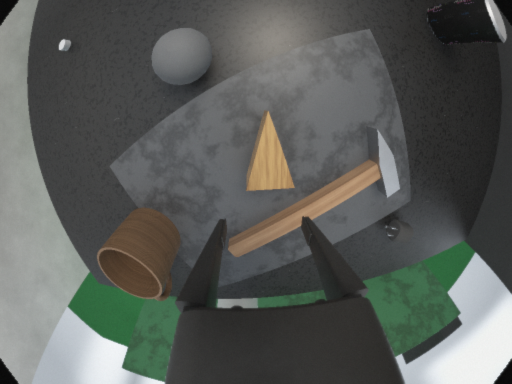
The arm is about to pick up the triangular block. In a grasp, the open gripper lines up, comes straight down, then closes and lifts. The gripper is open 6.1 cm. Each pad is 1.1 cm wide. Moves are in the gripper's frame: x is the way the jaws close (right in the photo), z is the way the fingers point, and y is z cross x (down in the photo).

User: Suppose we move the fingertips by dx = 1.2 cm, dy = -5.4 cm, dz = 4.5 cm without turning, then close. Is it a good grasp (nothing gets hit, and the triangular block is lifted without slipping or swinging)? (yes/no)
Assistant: yes

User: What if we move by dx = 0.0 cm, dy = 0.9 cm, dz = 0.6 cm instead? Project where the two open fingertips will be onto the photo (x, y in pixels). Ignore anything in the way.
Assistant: [228, 229] and [298, 227]

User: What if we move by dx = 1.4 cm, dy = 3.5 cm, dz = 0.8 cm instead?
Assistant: [245, 249] and [308, 246]

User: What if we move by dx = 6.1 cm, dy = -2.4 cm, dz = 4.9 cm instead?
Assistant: [292, 173] and [346, 173]

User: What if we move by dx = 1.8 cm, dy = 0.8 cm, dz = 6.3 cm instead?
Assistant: [248, 196] and [302, 195]

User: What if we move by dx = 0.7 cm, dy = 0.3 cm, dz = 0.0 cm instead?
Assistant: [235, 226] and [309, 224]

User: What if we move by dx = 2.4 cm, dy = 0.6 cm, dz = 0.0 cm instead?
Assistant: [256, 229] and [326, 225]

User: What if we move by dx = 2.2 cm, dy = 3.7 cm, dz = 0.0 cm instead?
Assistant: [254, 256] and [318, 252]
